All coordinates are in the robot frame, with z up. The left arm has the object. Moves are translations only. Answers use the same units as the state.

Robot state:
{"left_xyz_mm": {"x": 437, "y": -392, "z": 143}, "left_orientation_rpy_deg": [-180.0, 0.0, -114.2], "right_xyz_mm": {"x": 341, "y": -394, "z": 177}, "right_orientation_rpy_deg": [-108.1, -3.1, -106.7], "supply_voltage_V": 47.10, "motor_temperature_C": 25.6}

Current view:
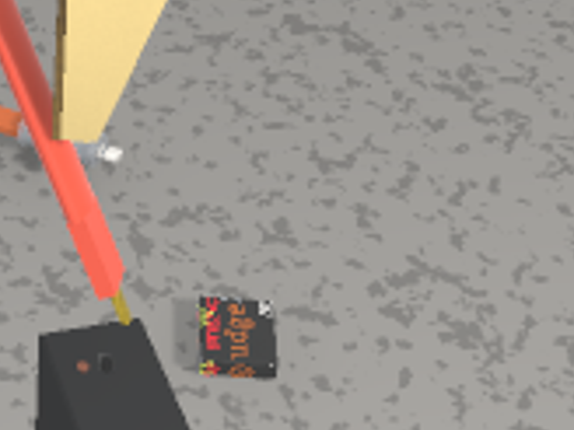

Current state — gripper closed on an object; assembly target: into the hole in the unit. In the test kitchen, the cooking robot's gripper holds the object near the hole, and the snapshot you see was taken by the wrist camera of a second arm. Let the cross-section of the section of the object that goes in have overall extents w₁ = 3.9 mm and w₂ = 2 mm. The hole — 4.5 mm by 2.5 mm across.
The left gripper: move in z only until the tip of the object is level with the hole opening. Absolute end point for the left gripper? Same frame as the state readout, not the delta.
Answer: {"x": 437, "y": -392, "z": 132}
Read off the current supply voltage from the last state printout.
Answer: 47.10 V
